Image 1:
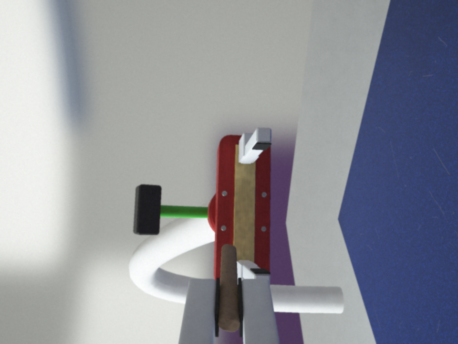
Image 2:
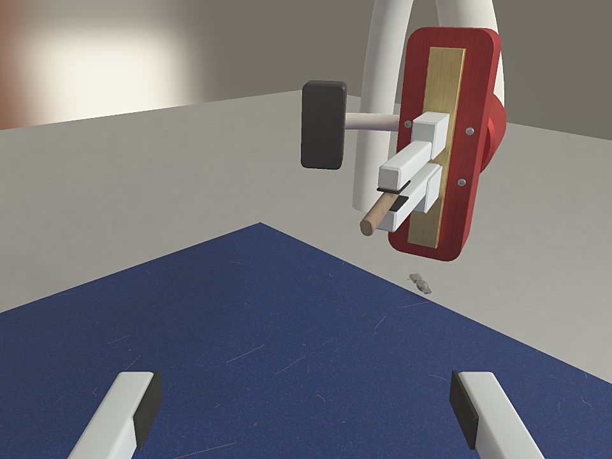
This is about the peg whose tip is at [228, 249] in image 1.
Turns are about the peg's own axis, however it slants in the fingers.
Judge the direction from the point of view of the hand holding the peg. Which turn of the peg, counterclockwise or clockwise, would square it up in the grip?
counterclockwise
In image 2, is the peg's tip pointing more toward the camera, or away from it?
toward
